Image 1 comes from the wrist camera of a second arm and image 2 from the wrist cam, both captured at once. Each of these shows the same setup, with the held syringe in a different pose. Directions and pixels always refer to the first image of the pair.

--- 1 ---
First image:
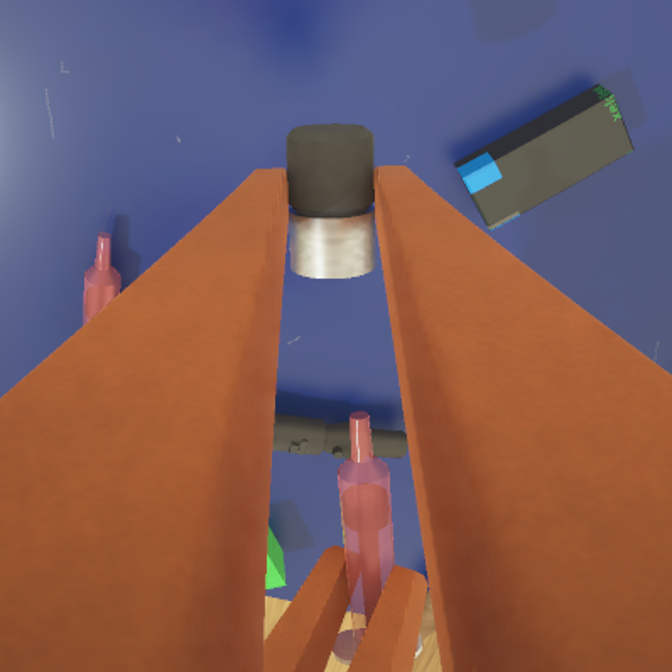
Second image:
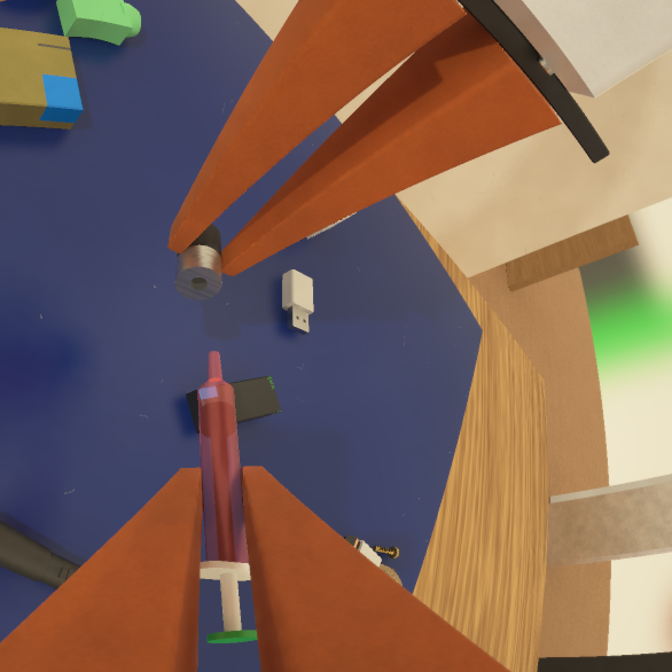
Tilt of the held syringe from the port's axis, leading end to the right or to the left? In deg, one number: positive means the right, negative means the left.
-1.8
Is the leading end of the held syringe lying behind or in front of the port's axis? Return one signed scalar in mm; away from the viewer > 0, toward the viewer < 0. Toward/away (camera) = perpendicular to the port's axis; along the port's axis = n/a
-2.3

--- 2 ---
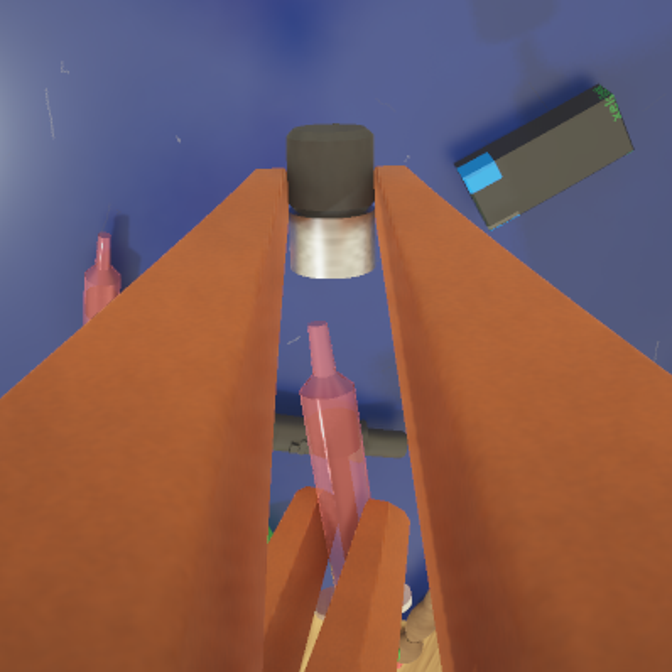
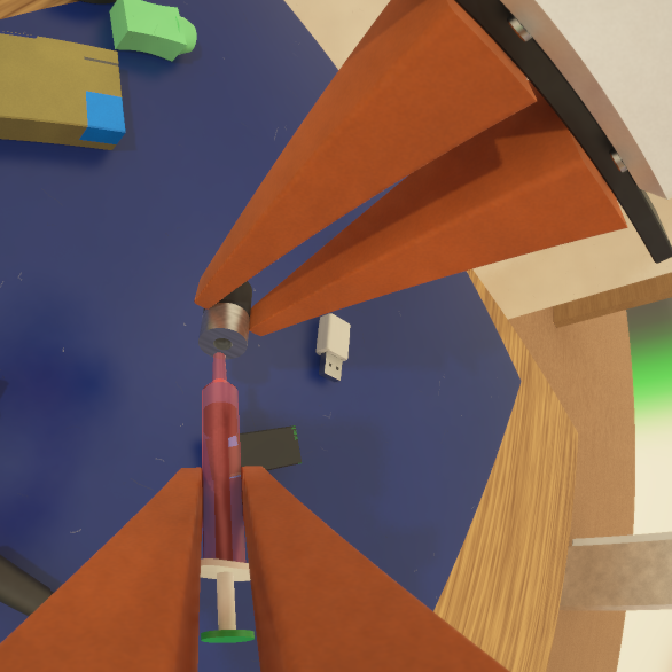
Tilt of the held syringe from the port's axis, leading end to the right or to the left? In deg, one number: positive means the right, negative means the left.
-5.5
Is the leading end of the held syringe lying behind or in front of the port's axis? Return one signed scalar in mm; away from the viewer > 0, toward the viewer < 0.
-4.5
